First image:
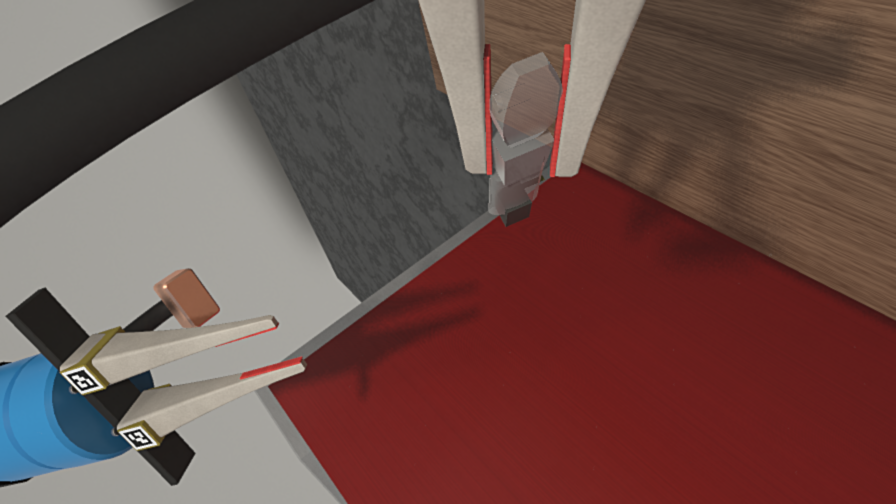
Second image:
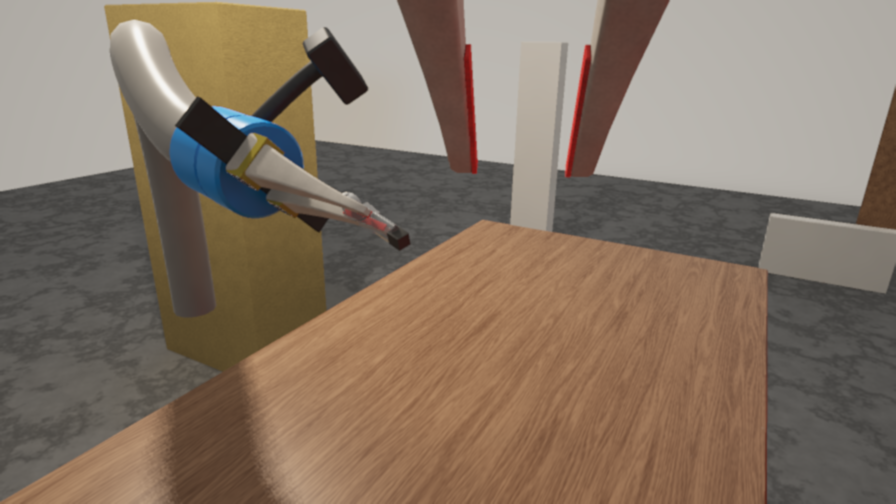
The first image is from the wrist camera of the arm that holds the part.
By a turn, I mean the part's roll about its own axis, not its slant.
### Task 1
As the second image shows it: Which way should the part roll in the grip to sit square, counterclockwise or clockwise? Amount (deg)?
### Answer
Counterclockwise, 29 degrees
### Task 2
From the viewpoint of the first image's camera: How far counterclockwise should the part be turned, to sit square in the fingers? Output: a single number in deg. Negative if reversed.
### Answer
-29
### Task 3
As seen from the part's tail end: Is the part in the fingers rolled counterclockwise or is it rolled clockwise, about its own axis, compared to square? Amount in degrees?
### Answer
Counterclockwise, 29 degrees
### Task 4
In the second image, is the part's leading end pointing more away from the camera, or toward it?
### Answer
Toward
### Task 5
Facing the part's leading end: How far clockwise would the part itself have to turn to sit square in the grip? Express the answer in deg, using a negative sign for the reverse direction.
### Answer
-29
